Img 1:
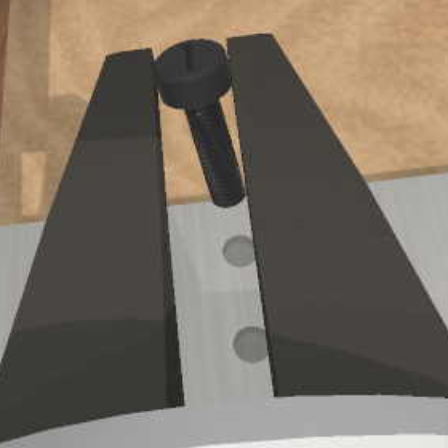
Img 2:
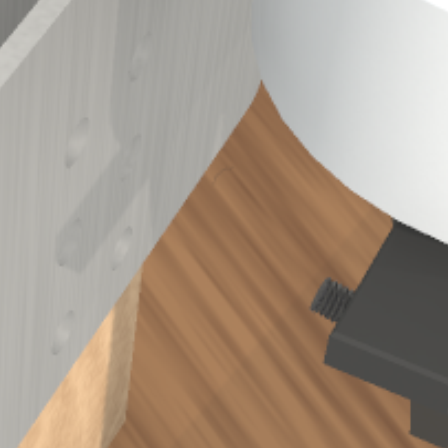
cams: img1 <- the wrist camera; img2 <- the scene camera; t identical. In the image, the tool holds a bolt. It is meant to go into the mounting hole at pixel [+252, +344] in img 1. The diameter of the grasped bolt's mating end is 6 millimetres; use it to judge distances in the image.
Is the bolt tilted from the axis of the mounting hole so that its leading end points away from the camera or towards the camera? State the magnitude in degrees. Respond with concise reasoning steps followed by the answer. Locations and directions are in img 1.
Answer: If it were straight, the bolt would be seen about 32° from end-on
It's seen about 50° from end-on
Its rear end leans 50 - 32 = 18° away from the camera, so its leading end points towards the camera
=> towards, 18 deg
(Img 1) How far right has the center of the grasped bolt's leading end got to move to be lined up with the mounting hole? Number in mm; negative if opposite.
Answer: 1.0
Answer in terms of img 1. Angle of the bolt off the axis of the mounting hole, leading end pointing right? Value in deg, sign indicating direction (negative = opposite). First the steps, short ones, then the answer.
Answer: Leading end at (229, 196)
20 mm back along its center line: (200, 100)
If it were straight, that would be at (220, 126)
The difference has a component of 17.2 px left
At about 6.63 px/mm, that's 17.2 / 6.63 = 2.6 mm
Its rear end leans asin(2.6 / 20) = 7° that way, so its leading end points right
=> 7
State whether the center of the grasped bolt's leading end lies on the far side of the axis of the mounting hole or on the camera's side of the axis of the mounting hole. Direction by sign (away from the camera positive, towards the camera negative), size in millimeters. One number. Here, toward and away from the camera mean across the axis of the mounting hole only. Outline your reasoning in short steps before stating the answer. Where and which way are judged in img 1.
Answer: Img 1: leading end at (229, 196), mounting hole at (252, 344)
Img 2: leading end at (319, 293), mounting hole at (130, 157)
Let g be the gap along the axis, d the offset away from img 1's camera, and s the offset to the right in img 1
s ≈ -1.0 mm
In img 1 it looks 24.1 mm out along the axis: 0.37 g + 0.93 d + 0.01 s = 24.1
In img 2 it looks 33.9 mm out along the axis: 0.96 g + 0.19 d - 0.19 s = 33.9
Solving: g = 32.5 mm, d = 13.0 mm
=> 13.0
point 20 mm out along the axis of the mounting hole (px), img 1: (247, 299)
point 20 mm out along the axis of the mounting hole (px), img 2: (252, 206)
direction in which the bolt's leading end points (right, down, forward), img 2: [-0.88, -0.47, -0.09]
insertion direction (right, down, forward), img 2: [-0.89, -0.38, 0.24]
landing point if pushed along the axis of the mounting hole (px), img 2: (127, 214)
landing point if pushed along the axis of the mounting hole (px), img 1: (239, 281)
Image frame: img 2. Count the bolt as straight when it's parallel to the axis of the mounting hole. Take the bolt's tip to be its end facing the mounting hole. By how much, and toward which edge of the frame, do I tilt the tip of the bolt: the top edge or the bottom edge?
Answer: 7° toward the bottom edge
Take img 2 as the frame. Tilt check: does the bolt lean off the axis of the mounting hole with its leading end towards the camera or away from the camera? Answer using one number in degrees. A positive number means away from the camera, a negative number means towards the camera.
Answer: -19
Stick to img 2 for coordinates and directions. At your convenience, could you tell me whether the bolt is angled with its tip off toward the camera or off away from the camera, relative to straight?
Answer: Toward
